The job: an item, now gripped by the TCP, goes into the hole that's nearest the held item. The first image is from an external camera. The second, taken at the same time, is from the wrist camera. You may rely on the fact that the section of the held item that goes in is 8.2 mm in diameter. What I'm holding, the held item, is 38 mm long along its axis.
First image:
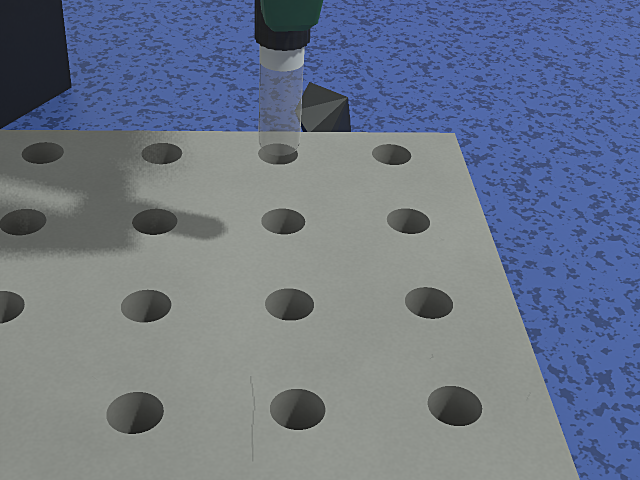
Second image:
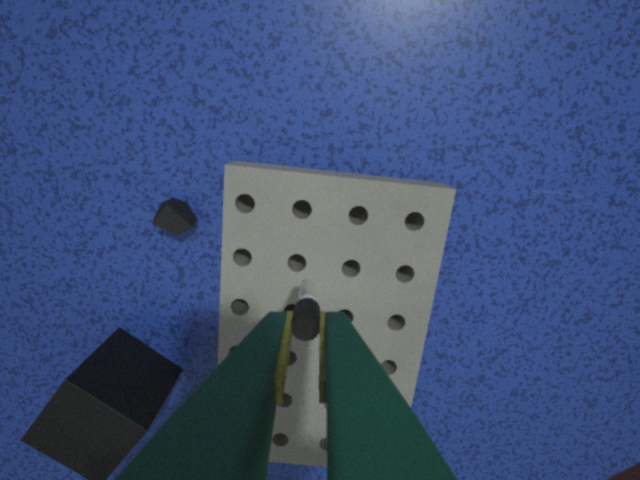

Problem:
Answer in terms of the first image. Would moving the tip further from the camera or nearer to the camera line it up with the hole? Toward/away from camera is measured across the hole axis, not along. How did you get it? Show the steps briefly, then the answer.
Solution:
The first image: tip at (279, 145), hole at (283, 221)
The second image: tip at (309, 286), hole at (296, 263)
Let g be the gap along the axis, d the offset away from the first image's camera, and s the offset to the right in the first image
s ≈ -1.4 mm
In the first image it looks 14.9 mm out along the axis: 0.81 g + 0.59 d = 14.9
In the second image it looks 7.5 mm across the axis (right is positive): -1.0 d - 0.03 s = 7.5
Solving: g = 23.8 mm, d = -7.5 mm
Final answer: Further
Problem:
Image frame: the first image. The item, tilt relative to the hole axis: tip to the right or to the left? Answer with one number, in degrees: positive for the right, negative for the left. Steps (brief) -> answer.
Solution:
Tip at (279, 145)
20 mm back along its center line: (281, 53)
If it were straight, that would be at (281, 53)
The difference has a component of 0.0 px to the left
At about 5.4 px/mm, that's 0.0 / 5.4 = 0.0 mm
Its rear end leans asin(0.0 / 20) = 0° that way
Final answer: 0
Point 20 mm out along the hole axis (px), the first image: (286, 142)
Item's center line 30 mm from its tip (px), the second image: (306, 318)
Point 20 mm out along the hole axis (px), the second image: (294, 277)
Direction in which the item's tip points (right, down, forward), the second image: [0.01, -0.28, 0.96]
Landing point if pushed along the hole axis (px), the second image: (310, 267)
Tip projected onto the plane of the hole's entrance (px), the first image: (276, 241)
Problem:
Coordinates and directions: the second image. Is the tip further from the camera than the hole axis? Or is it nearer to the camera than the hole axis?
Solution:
Further
